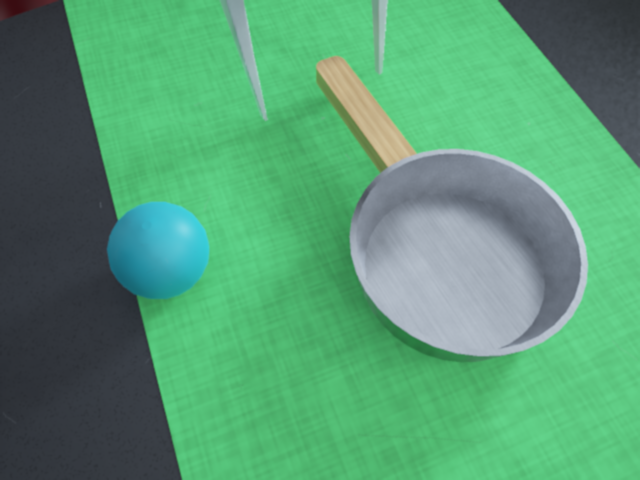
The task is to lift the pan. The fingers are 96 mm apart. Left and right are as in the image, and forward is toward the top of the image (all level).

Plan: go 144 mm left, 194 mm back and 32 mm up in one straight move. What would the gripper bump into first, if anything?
The pan
